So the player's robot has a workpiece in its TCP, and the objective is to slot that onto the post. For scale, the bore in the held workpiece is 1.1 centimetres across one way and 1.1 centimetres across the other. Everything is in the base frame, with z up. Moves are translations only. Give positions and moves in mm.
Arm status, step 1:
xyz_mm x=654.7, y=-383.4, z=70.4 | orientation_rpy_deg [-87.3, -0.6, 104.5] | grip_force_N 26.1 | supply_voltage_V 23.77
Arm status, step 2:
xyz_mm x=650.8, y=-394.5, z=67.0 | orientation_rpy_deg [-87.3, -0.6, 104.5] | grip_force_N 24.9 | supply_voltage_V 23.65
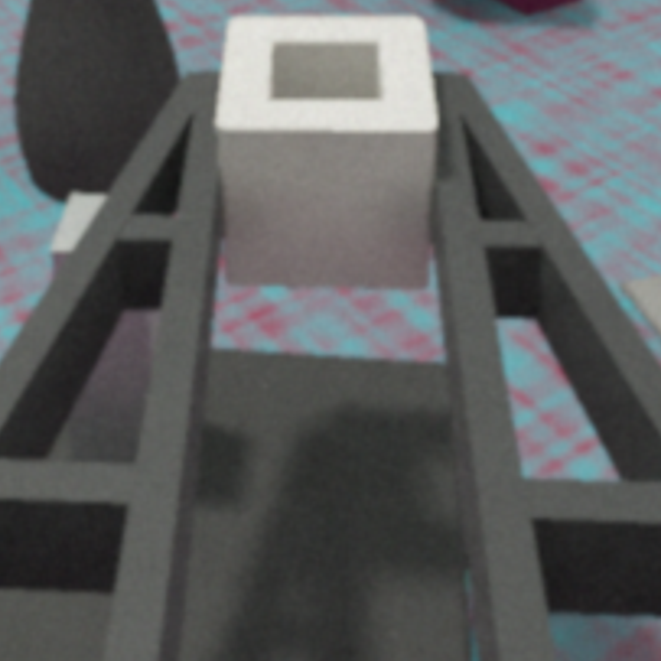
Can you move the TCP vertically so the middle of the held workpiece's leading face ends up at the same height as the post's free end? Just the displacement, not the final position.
x=0.0, y=0.0, z=-0.7
